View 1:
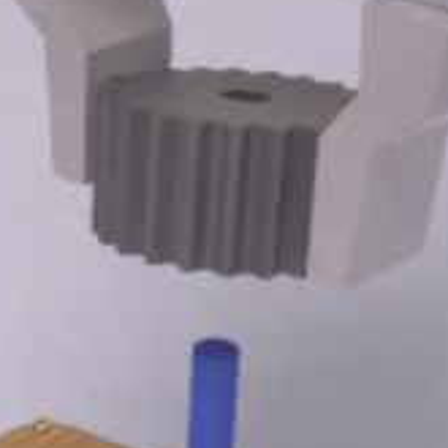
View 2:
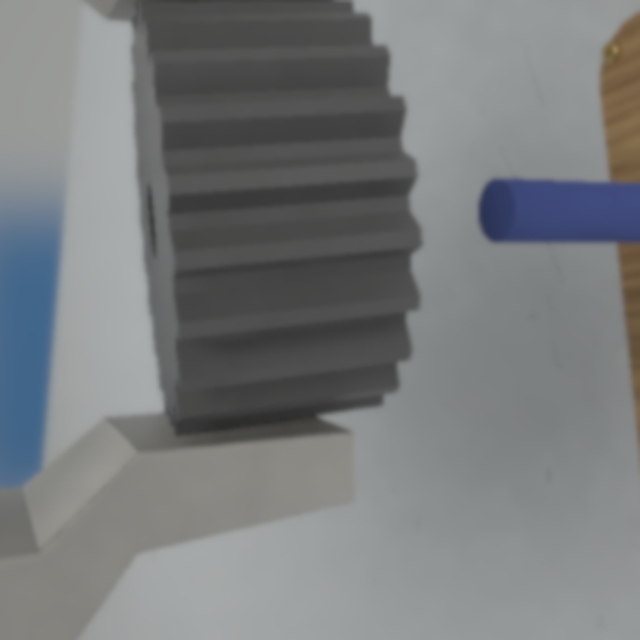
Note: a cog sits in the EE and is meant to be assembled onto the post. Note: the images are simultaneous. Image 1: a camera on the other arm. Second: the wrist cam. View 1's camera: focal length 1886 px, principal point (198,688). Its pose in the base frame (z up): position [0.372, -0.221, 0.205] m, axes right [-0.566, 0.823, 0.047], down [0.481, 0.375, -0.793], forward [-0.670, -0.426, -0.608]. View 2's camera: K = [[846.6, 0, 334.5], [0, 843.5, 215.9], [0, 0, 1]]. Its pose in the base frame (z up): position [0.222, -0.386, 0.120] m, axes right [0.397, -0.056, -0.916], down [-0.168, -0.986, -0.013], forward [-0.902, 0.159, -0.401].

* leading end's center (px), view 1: (234,237)
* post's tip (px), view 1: (216,348)
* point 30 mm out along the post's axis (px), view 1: (226,172)
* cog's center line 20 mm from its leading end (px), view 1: (245,107)
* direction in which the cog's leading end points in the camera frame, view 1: [-0.07, 0.88, 0.47]
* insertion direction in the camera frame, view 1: [-0.05, 0.79, 0.61]
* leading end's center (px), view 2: (345,204)
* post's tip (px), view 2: (495,210)
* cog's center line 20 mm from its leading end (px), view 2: (167,219)
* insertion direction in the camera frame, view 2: [0.92, 0.01, 0.40]
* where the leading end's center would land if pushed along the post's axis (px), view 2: (484,207)
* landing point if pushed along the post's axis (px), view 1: (228,345)
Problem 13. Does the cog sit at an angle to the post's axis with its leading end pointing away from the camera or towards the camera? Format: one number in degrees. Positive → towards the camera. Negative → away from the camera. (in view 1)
9
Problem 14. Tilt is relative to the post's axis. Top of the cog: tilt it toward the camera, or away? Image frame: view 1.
Toward
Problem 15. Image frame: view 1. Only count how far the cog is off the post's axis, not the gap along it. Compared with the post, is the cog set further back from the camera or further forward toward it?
Further back
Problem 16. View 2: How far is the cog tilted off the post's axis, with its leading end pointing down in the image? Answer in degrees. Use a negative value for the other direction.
-6
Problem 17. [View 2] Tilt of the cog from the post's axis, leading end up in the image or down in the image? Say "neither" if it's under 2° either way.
up
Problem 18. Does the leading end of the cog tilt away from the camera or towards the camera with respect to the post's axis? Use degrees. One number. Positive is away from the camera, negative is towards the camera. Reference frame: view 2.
-7
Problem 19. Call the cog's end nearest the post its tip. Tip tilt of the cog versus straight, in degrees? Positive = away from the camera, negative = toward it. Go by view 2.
-7°
